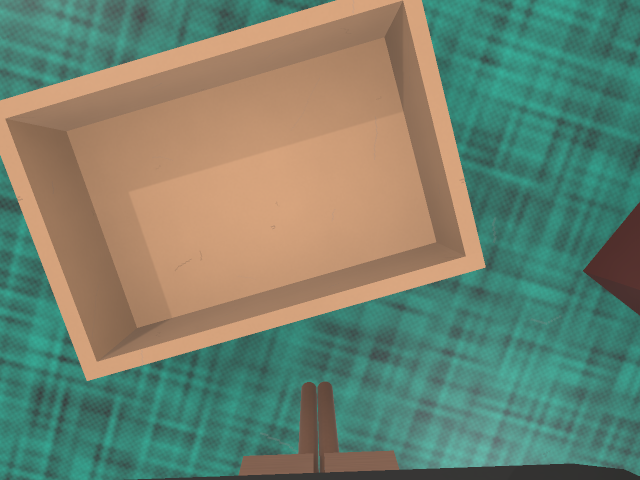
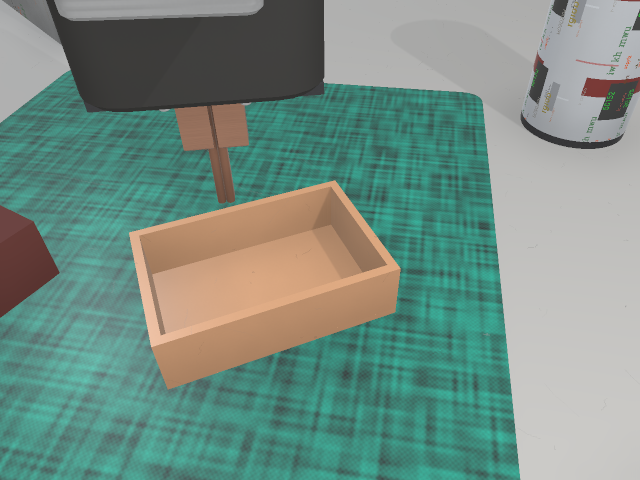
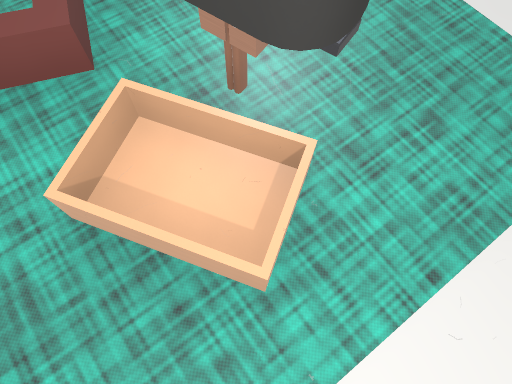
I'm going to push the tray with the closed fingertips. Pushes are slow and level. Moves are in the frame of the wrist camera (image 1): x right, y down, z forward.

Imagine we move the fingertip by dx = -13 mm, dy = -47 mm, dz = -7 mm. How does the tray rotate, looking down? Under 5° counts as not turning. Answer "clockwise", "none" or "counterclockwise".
none

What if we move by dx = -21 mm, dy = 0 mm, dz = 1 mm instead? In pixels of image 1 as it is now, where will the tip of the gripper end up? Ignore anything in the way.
(245, 395)

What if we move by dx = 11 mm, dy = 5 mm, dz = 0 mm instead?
(355, 412)
